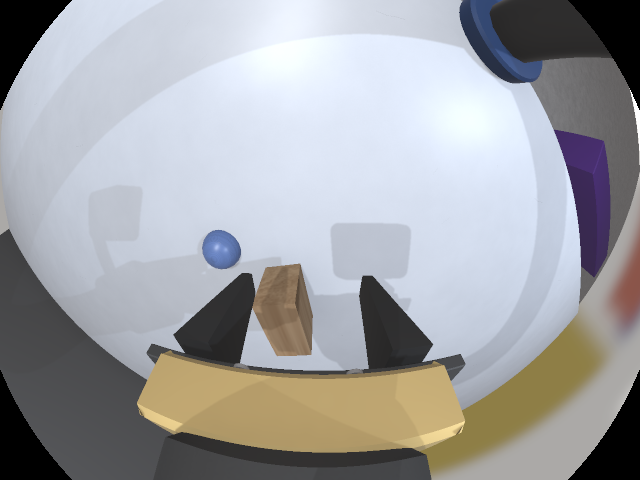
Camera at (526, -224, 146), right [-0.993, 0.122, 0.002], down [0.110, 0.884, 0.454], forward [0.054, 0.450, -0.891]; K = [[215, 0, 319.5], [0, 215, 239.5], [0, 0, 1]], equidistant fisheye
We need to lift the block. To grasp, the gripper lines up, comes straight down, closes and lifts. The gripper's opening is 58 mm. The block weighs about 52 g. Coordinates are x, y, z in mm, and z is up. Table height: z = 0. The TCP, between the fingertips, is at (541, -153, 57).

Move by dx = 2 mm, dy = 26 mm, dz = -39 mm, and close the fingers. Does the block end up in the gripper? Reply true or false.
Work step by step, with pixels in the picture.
Open fingertips: (274, 278) and (350, 279)
Their height above the table: 18 mm
Way in: a finger hits the block at (261, 309).
Answer: false

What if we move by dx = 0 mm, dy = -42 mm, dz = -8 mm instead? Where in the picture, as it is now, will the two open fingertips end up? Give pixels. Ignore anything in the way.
(237, 205) and (354, 206)

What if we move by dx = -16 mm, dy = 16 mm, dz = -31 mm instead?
(292, 272) and (375, 273)

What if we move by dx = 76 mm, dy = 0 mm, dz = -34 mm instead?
(180, 260) and (245, 264)

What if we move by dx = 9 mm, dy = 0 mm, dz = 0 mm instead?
(238, 284) and (343, 287)
